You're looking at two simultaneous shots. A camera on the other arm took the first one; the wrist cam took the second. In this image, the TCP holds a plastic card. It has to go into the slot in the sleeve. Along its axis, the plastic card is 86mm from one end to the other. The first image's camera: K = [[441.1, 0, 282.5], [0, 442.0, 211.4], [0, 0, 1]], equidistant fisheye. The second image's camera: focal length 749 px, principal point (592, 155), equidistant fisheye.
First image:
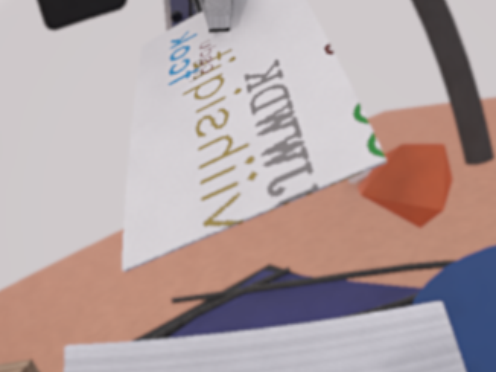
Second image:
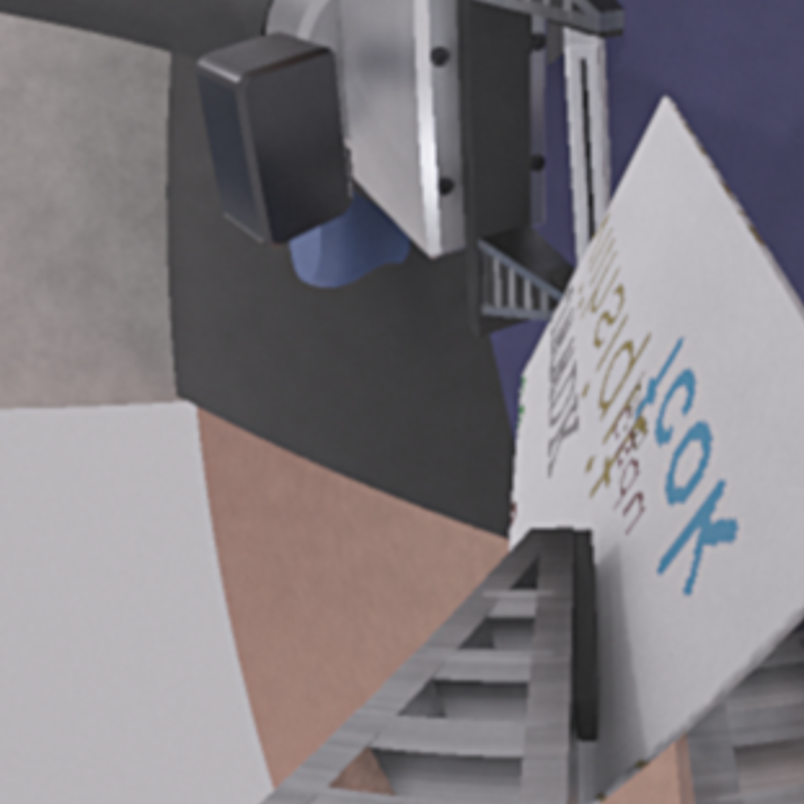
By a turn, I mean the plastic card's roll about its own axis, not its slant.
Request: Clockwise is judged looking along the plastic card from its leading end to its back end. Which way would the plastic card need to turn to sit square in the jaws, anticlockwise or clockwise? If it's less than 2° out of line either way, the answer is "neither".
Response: Clockwise
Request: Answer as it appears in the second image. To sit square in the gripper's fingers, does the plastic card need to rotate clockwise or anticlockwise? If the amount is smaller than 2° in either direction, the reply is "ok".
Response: Anticlockwise
